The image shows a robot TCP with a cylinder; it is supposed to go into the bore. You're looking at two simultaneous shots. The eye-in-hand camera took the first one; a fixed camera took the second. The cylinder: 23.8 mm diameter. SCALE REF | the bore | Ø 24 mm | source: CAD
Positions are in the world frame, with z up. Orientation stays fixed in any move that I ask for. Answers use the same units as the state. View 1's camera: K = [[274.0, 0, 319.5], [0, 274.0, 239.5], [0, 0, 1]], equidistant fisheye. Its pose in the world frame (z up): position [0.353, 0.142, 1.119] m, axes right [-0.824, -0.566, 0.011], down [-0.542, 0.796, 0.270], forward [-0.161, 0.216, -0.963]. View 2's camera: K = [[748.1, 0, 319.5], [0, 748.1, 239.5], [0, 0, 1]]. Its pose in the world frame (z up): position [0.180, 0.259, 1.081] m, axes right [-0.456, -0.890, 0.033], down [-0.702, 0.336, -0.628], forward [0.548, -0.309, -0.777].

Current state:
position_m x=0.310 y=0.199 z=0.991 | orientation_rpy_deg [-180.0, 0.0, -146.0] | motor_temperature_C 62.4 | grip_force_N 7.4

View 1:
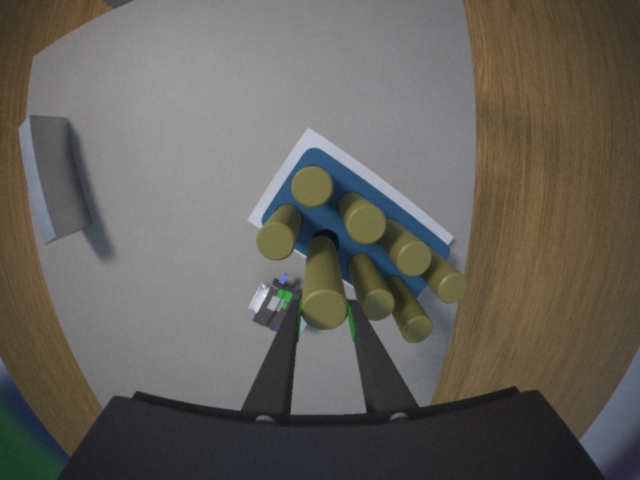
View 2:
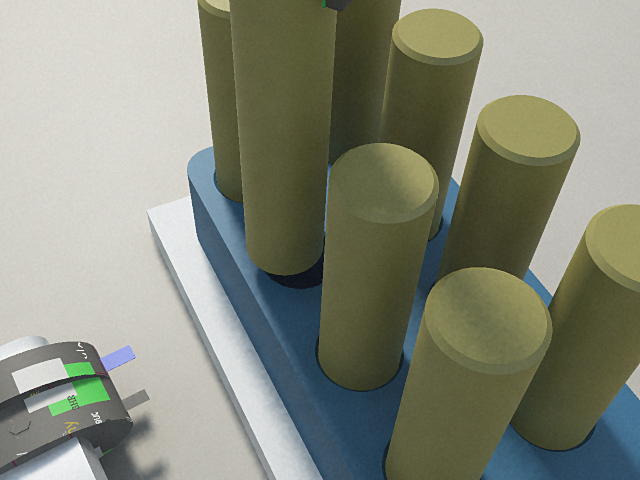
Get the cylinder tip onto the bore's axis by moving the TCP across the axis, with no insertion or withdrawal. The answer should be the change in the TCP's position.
x=-0.001 y=-0.005 z=0.000
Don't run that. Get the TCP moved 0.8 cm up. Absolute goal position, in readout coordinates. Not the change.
x=0.310 y=0.199 z=0.999
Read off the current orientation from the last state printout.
[-180.0, 0.0, -146.0]
